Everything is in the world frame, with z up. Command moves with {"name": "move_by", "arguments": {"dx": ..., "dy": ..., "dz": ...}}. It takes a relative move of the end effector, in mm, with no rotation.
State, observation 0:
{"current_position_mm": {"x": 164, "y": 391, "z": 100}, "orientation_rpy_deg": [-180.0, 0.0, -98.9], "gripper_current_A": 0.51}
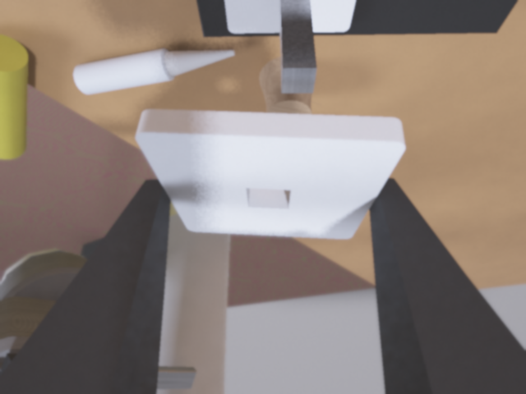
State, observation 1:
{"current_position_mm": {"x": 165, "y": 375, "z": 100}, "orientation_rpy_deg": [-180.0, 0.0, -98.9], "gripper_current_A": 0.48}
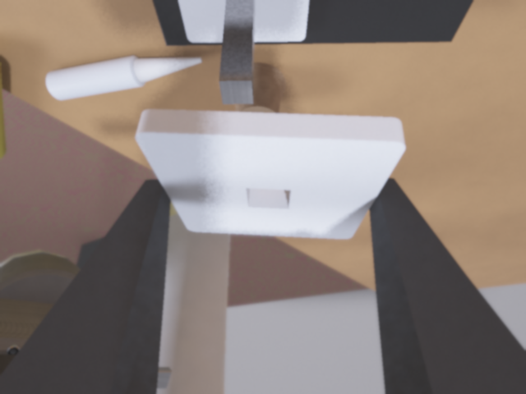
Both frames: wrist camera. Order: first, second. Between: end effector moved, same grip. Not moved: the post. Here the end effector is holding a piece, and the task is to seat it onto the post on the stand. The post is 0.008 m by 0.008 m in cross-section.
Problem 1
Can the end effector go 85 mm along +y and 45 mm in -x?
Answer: {"name": "move_by", "arguments": {"dx": -45, "dy": 85, "dz": 0}}

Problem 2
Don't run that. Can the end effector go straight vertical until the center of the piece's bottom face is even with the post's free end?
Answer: {"name": "move_by", "arguments": {"dx": 0, "dy": 0, "dz": -26}}
